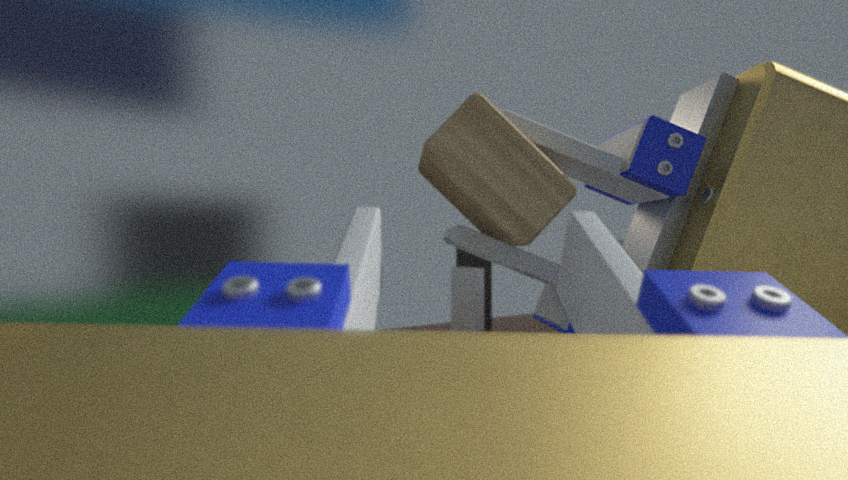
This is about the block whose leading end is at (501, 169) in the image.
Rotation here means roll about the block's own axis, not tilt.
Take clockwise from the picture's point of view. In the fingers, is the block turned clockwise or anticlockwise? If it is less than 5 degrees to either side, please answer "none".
clockwise
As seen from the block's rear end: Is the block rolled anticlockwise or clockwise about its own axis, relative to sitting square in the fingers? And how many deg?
anticlockwise, 22 degrees
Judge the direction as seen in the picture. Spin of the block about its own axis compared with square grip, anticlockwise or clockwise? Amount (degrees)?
clockwise, 22 degrees
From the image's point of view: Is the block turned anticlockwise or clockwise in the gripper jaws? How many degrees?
clockwise, 22 degrees
